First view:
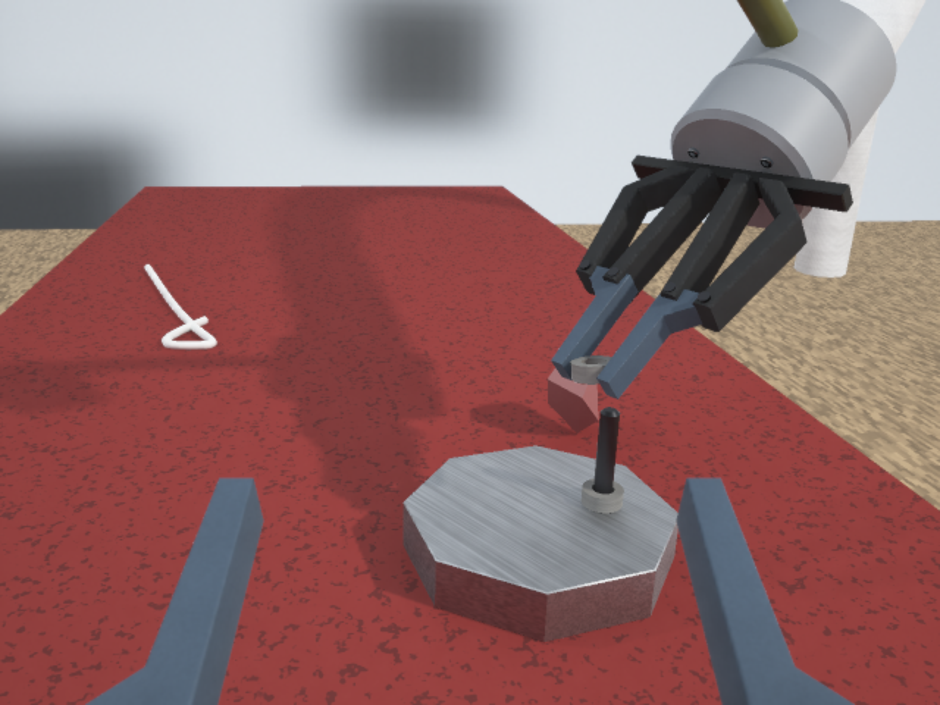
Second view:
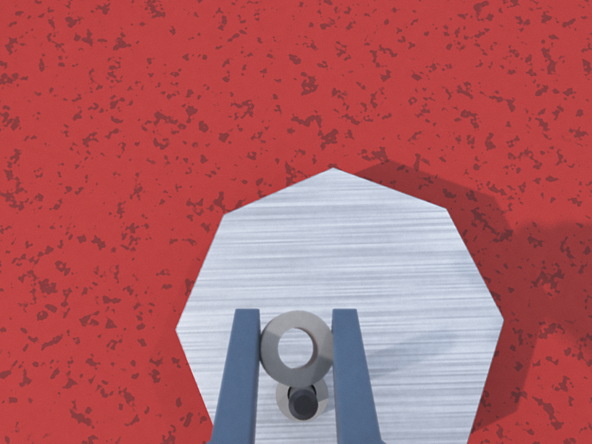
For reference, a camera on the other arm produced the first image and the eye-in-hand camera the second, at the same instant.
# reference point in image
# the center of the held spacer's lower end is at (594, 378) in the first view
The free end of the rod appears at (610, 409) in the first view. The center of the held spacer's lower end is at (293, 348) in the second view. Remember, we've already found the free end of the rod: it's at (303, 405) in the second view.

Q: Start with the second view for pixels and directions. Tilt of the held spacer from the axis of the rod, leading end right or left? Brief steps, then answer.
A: Leading end at (293, 348)
10 mm back along its center line: (300, 348)
If it were straight, that would be at (293, 348)
The difference has a component of 7.2 px right
At about 4.44 px/mm, that's 7.2 / 4.44 = 1.6 mm
Its tail end leans asin(1.6 / 10) = 9° that way, so its leading end points left
Answer: left
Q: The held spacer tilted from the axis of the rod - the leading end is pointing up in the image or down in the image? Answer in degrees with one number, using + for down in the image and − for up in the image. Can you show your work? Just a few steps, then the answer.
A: Leading end at (293, 348)
10 mm back along its center line: (300, 348)
If it were straight, that would be at (293, 348)
The difference has a component of 0.2 px down in the image
At about 4.55 px/mm, that's 0.2 / 4.55 = 0.0 mm
Its tail end leans asin(0.0 / 10) = 0° that way
Answer: 0
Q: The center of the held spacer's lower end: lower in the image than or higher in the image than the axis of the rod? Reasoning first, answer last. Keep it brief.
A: Leading end at (293, 348), rod at (303, 405)
Gap along the axis ≈ 18.1 mm
Pushed straight on, it lands at (293, 348)
Its miss has a component of 57.1 px up in the image
Scale that way ≈ 3.83 px/mm
Offset = 57.1 / 3.83 = 14.9 mm
Answer: higher
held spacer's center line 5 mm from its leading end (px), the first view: (593, 365)
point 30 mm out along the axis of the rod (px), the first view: (617, 339)
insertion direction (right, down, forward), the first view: [-0.03, 0.94, 0.35]
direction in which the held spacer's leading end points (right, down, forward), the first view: [0.08, 0.97, 0.23]
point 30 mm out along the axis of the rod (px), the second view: (305, 418)
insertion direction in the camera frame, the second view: [0.00, 0.21, 0.98]
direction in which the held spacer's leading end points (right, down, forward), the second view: [-0.16, 0.21, 0.96]
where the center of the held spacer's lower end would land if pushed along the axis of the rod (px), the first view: (590, 421)
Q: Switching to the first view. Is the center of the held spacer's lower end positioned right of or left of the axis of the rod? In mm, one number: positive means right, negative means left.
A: -7.3
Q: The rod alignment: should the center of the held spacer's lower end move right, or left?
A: right
